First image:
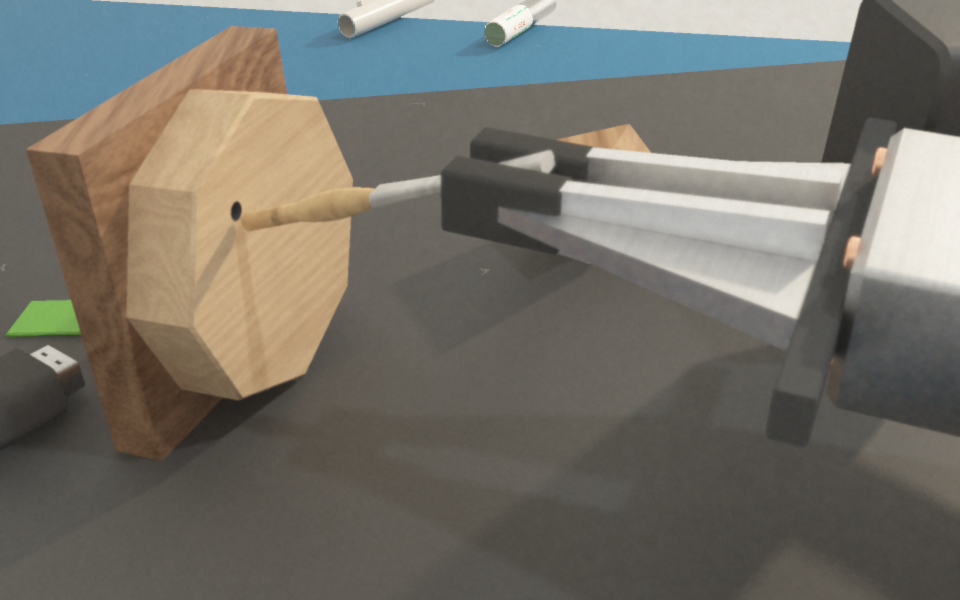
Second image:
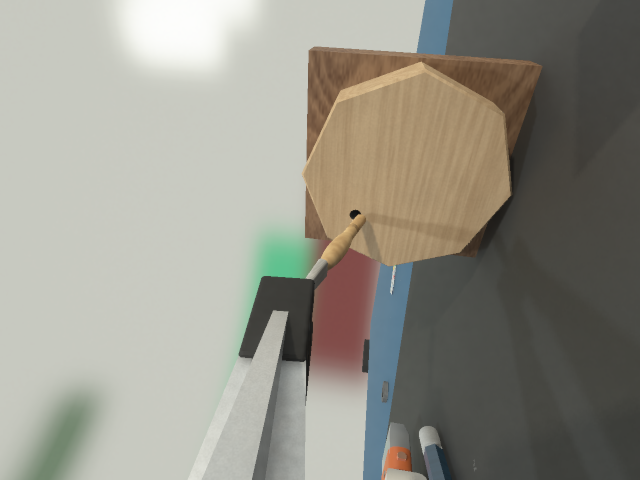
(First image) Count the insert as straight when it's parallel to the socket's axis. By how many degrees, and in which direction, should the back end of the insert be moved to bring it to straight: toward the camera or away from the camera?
8°, away from the camera
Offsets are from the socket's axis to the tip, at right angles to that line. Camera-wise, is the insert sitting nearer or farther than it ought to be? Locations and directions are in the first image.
farther
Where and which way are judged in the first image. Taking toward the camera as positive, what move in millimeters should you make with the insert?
1.1 mm
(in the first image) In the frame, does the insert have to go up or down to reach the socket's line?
It has to go up in the frame.
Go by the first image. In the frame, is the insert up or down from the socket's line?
It's down from the line in the frame.
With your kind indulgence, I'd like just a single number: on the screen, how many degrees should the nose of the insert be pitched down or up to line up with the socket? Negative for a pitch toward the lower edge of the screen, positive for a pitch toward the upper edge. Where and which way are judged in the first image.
+14°
